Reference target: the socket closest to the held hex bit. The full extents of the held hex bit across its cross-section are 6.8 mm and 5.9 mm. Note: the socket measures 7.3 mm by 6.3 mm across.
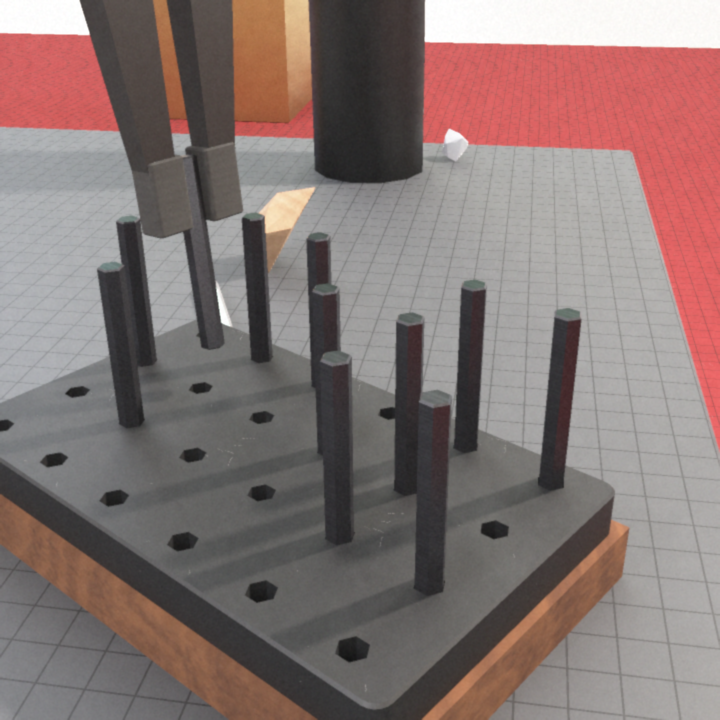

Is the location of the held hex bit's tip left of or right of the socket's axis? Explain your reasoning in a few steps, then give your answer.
Tip at (213, 346), socket at (200, 388)
Gap along the axis ≈ 12.6 mm
Pushed straight in, it lands at (216, 385)
Its miss has a component of 16.2 px right
Scale that way ≈ 3.46 px/mm
Offset = 16.2 / 3.46 = 4.7 mm
Final answer: right

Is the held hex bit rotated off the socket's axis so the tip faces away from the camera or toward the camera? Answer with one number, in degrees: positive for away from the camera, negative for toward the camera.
-9

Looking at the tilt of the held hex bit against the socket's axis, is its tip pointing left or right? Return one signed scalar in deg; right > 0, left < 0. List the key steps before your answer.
Tip at (213, 346)
50 mm back along its center line: (186, 171)
If it were straight, that would be at (198, 177)
The difference has a component of 11.3 px left
At about 3.8 px/mm, that's 11.3 / 3.8 = 3.0 mm
Its rear end leans asin(3.0 / 50) = 3° that way, so its tip points right
Final answer: 3

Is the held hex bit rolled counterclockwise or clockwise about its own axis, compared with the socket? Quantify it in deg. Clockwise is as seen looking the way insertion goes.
2° clockwise

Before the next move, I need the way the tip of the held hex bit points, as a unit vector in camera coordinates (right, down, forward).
[0.10, 0.94, 0.32]

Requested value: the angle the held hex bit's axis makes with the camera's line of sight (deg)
73

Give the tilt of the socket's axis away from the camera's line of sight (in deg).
61
